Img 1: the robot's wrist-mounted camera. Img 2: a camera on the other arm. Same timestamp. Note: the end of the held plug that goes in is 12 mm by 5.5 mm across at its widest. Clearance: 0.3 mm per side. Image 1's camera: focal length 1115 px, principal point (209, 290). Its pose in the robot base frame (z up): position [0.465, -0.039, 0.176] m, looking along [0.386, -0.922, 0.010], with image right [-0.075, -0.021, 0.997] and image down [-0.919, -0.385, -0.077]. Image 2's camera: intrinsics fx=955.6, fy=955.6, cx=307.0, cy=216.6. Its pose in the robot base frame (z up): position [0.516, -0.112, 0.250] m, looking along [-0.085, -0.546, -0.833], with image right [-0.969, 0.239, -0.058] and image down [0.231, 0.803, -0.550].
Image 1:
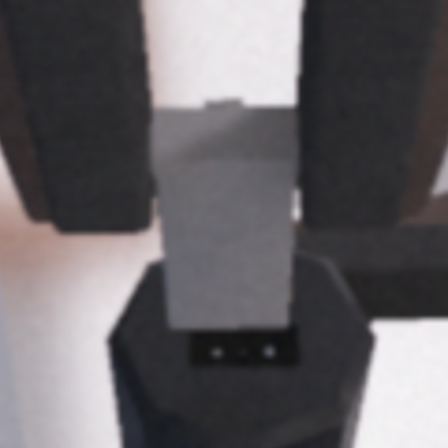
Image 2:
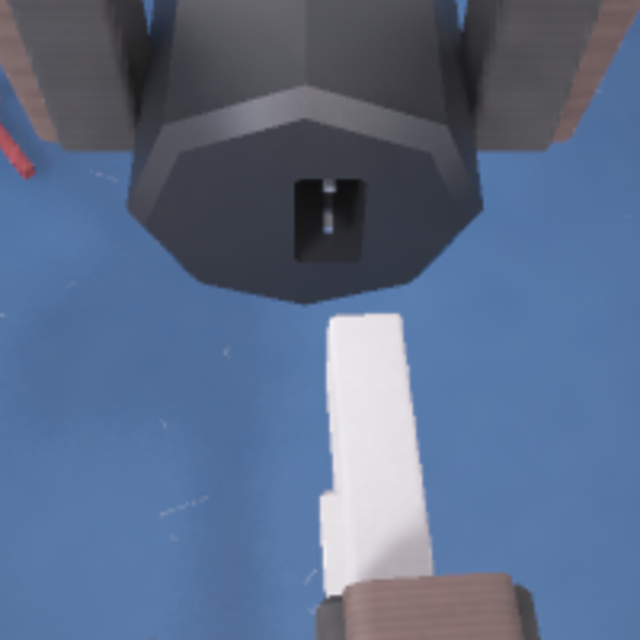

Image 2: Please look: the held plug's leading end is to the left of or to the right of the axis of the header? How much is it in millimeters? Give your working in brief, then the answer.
Tip at (361, 347), header at (329, 223)
Gap along the axis ≈ 11.0 mm
Pushed straight in, it lands at (356, 236)
Its miss has a component of 27.4 px to the right
Scale that way ≈ 11.46 px/mm
Offset = 27.4 / 11.46 = 2.4 mm
So: right, 2.4 mm
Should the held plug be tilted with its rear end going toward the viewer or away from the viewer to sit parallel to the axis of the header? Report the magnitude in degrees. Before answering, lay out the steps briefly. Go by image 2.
If it were straight, the held plug would be seen about 62° from end-on
It's seen about 64° from end-on
Its rear end leans 64 - 62 = 2° away from the viewer, so its tip points toward the viewer
So: toward, 2°
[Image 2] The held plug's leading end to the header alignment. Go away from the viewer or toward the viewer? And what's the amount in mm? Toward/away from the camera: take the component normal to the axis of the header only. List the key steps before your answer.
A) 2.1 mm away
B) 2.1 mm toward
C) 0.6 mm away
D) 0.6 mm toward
Image 2: tip at (361, 347), header at (329, 223)
Image 1: tip at (227, 306), header at (243, 345)
Let g be the gap along the axis, d the offset away from image 2's camera, and s the offset to the right in image 2
s ≈ 2.4 mm
In image 2 it looks 10.2 mm out along the axis: 0.82 g + 0.57 d - 0.01 s = 10.2
In image 1 it looks -1.8 mm across the axis (right is positive): -0.99 d + 0.11 s = -1.8
Solving: g = 11.0 mm, d = 2.1 mm
So: B
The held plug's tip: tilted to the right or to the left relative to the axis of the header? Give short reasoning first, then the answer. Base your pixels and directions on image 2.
Tip at (361, 347)
10 mm back along its center line: (373, 467)
If it were straight, that would be at (365, 466)
The difference has a component of 8.1 px to the right
At about 13.25 px/mm, that's 8.1 / 13.25 = 0.6 mm
Its rear end leans asin(0.6 / 10) = 3° that way, so its tip points to the left
So: left
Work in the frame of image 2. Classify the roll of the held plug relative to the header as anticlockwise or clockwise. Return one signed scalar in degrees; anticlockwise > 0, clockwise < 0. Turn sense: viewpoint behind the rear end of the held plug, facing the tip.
0
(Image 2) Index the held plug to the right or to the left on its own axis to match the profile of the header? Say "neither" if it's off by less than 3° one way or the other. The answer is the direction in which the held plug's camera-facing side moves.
neither
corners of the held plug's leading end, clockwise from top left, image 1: (169, 285), (284, 282), (287, 328), (169, 330)
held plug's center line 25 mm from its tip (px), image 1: (224, 148)
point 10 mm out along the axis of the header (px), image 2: (330, 325)
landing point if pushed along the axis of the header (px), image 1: (226, 364)
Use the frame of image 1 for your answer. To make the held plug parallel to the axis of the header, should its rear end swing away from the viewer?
yes
